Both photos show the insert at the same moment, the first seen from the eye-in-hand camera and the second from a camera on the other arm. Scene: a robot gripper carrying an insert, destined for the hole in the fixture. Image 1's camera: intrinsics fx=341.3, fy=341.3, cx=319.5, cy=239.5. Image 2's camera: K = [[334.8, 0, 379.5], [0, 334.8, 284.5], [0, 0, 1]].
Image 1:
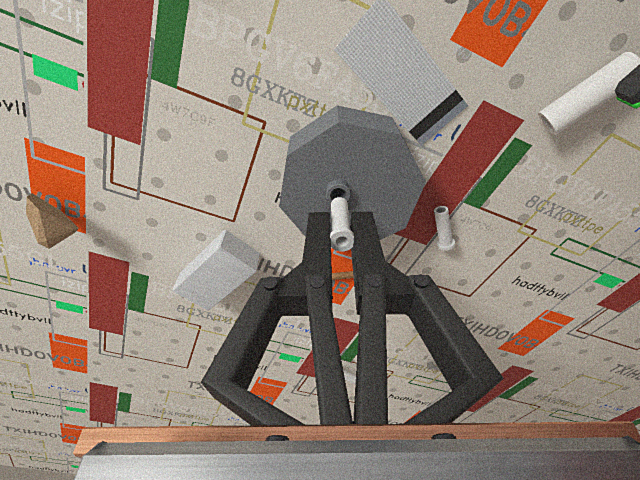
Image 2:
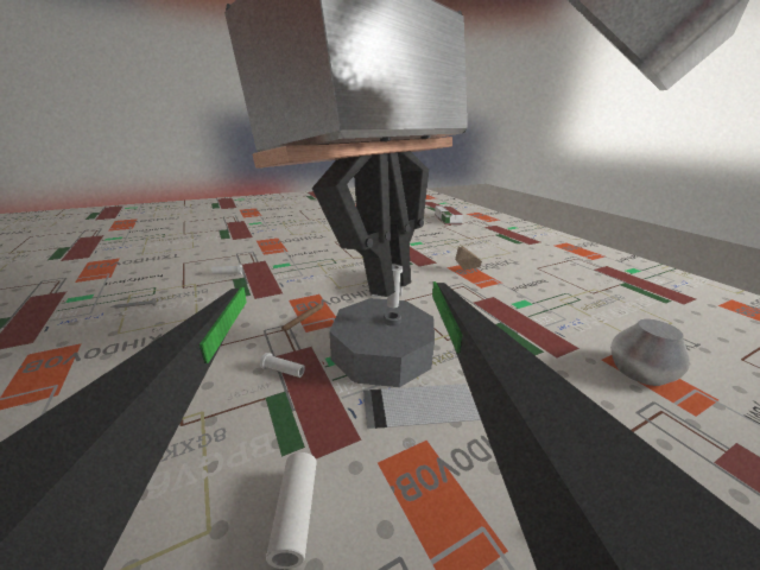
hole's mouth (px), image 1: (338, 195)
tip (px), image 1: (339, 204)
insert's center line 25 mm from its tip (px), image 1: (341, 240)
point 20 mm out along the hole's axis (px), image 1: (340, 221)
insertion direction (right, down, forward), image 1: [0.00, -0.62, 0.78]
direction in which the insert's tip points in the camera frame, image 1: [0.00, -0.62, 0.78]
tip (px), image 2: (392, 305)
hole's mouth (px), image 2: (392, 315)
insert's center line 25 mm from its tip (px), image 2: (394, 268)
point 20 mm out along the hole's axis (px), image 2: (393, 287)
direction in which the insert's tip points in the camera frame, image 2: [-0.02, 0.90, 0.44]
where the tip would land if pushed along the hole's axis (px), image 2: (392, 315)
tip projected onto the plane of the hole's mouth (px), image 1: (338, 195)
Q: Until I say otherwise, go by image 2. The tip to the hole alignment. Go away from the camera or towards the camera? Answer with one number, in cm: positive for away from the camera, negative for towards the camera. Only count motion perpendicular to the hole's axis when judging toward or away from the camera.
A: +0.01
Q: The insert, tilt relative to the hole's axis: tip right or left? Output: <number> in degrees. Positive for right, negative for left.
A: 0
